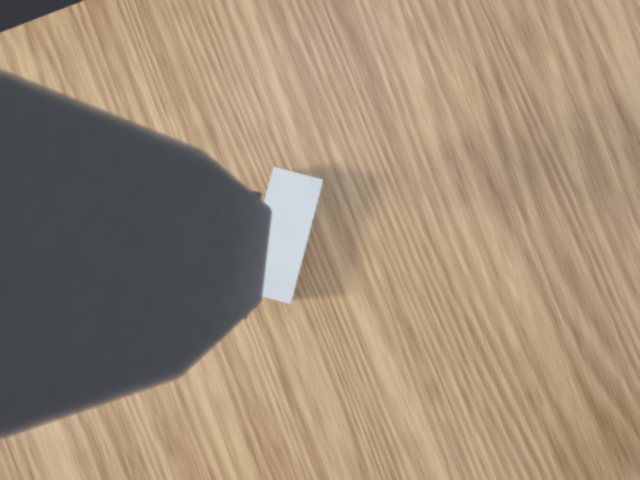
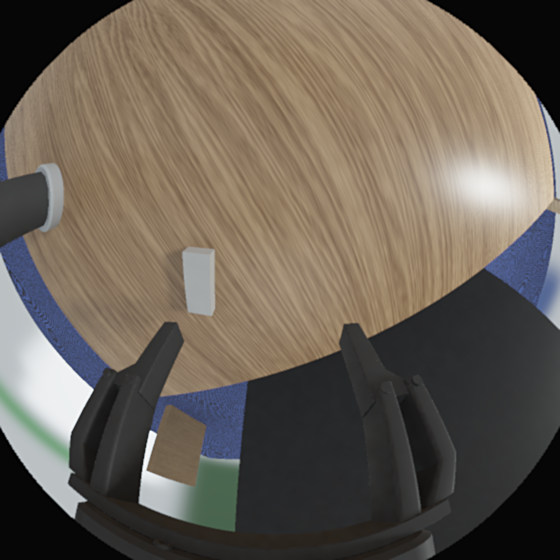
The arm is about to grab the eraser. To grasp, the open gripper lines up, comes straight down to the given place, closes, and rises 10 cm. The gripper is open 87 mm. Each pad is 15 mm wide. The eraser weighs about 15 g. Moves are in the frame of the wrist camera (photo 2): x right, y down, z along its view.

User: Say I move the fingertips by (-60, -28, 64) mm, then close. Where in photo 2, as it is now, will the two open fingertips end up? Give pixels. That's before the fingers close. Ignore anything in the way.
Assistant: (158, 281) and (246, 281)

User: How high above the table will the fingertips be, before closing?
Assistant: 7 mm

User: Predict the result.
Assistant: It's held firmly, and lifts cleanly.
